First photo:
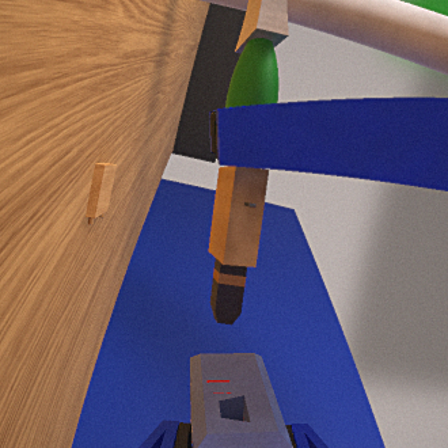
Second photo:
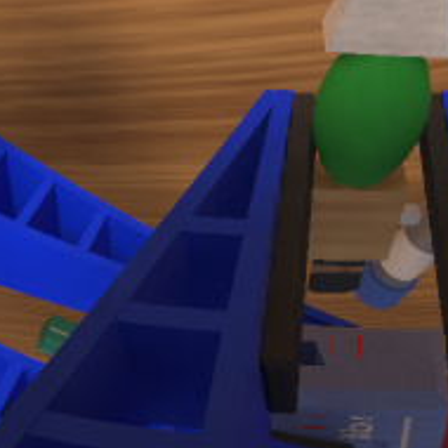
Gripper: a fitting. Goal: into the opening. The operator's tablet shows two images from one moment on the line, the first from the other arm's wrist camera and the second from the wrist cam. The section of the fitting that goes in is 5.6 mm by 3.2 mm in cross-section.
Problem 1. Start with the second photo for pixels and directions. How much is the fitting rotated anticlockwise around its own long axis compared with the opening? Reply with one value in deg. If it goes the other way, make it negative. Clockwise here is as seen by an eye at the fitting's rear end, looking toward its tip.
7
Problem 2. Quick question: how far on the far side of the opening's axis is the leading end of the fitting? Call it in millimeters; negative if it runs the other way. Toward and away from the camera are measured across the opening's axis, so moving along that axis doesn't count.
1.4
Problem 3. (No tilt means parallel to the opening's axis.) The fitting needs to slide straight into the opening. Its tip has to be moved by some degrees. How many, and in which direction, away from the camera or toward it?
6 degrees, toward the camera.
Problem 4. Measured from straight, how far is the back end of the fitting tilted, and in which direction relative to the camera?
6°, toward the camera
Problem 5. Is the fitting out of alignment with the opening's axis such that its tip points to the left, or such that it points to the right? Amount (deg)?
6 degrees left
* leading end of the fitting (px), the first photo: (222, 320)
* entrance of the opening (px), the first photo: (233, 408)
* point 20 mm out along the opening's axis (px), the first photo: (239, 269)
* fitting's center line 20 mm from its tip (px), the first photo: (242, 167)
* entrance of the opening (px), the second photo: (298, 352)
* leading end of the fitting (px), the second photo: (329, 286)
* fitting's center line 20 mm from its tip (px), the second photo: (356, 174)
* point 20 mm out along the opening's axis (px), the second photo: (296, 248)
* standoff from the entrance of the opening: 11.8 mm
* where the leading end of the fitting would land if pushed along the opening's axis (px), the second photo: (327, 344)
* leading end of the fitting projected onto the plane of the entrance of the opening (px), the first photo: (220, 395)
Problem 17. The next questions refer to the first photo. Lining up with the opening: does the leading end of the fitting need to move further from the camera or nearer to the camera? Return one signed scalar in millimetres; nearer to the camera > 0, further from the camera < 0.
3.3
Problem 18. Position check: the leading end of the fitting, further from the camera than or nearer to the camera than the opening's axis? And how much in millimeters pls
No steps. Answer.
3.3 mm further
